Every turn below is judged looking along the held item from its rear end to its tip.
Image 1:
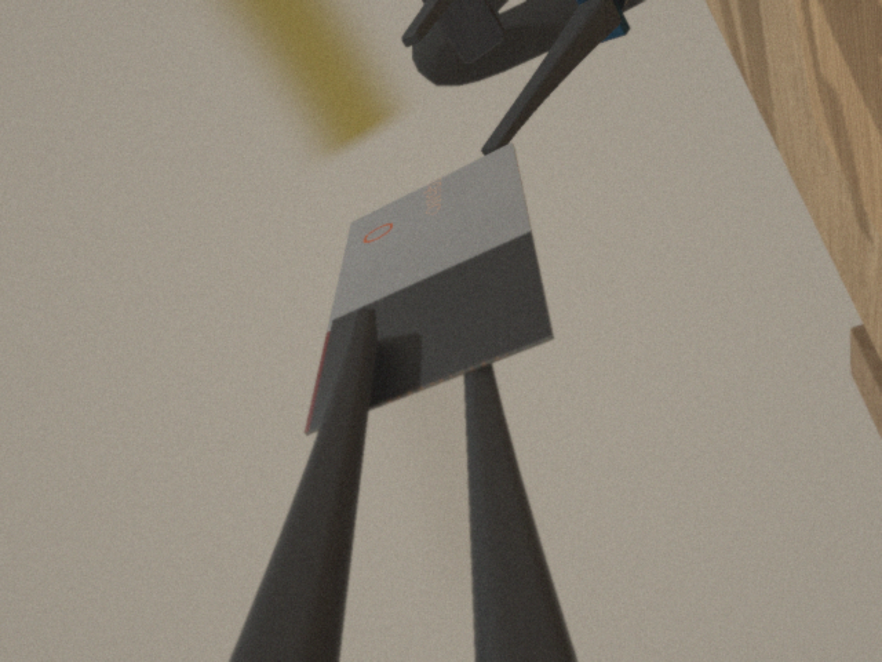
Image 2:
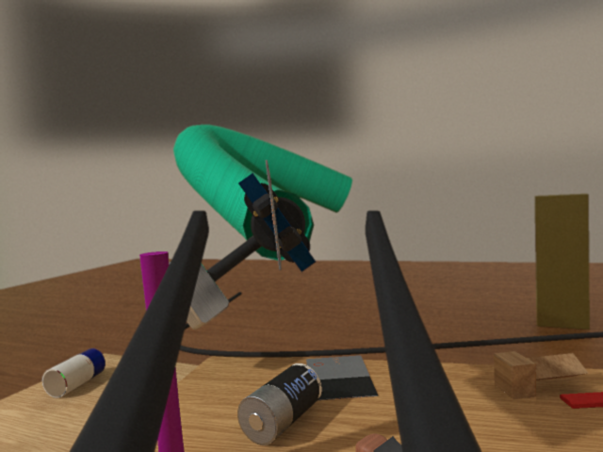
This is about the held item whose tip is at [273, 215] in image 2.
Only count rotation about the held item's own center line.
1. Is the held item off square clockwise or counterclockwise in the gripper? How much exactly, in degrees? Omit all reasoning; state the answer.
28.3° counterclockwise
